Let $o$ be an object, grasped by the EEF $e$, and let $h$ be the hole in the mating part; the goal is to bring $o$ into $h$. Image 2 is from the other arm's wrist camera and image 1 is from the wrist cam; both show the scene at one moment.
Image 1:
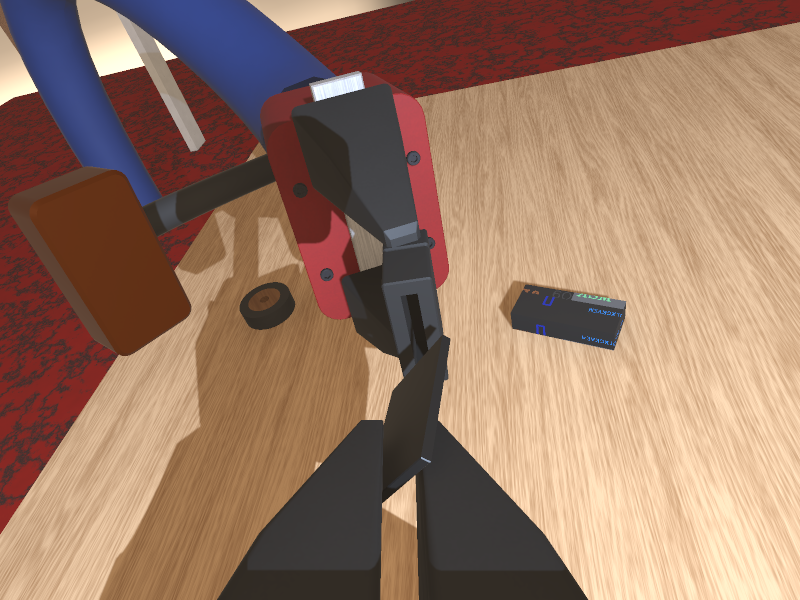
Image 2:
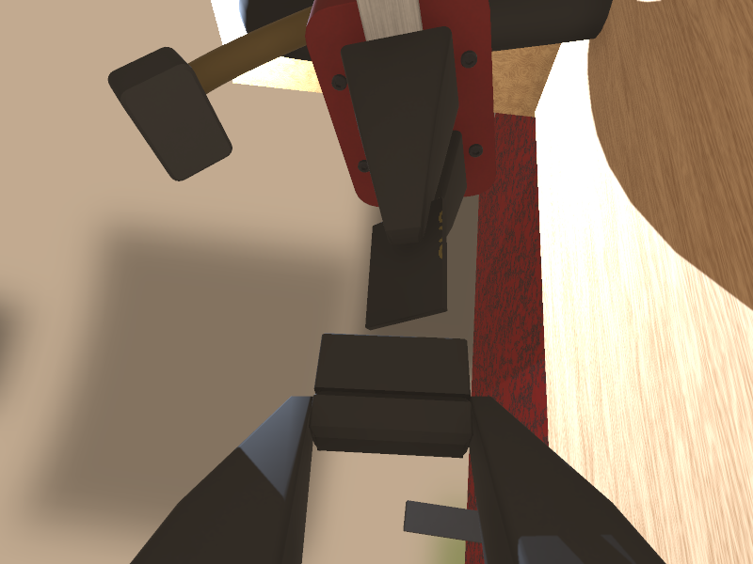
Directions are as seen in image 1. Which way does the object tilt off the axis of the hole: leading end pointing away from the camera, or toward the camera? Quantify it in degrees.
toward, 1°
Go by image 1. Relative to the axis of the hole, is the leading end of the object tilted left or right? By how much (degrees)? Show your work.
Leading end at [419, 365]
30 mm back along its center line: [395, 478]
If it were straight, that would be at [426, 477]
The difference has a component of 30.8 px left
At about 5.27 px/mm, that's 30.8 / 5.27 = 5.8 mm
Its tail end leans asin(5.8 / 30) = 11° that way, so its leading end points right
Answer: right, 11°
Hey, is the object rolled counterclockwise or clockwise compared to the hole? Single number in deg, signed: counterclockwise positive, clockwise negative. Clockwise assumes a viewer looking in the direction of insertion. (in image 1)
-39
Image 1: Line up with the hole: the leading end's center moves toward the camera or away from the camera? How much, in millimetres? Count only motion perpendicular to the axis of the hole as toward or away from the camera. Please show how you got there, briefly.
Image 1: leading end at [419, 365], hole at [417, 336]
Image 2: leading end at [404, 320], hole at [393, 347]
Let g be the gap along the axis, d the offset away from image 1's camera, and s the offset to the right in image 1
s ≈ 0.2 mm
In image 1 it looks 6.8 mm out along the axis: 0.66 g + 0.75 d = 6.8
In image 2 it looks 2.2 mm across the axis (right is positive): 0.99 d + 0.12 s = 2.2
Solving: g = 7.8 mm, d = 2.2 mm
Answer: toward, 2.2 mm
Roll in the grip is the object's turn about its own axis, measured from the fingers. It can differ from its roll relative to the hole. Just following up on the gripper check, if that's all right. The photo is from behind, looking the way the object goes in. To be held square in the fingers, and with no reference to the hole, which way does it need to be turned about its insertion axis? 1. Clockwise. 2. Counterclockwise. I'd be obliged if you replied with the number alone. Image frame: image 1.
2
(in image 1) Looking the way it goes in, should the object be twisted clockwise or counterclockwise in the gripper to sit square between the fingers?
It should be twisted counterclockwise in the gripper.
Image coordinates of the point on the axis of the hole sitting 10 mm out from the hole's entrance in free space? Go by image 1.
[419, 365]
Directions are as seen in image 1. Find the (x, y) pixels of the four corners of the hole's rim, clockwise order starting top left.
[400, 296], [417, 293], [432, 372], [417, 374]
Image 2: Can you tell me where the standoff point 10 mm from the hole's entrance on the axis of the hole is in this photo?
[395, 313]
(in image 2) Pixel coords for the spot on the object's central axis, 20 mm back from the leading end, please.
[406, 250]
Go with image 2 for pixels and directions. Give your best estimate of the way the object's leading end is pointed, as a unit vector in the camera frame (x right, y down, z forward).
[-0.06, 0.90, -0.44]
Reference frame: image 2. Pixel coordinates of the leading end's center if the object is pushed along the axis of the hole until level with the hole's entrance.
[403, 347]
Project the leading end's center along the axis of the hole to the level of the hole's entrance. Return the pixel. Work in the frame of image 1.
[418, 343]
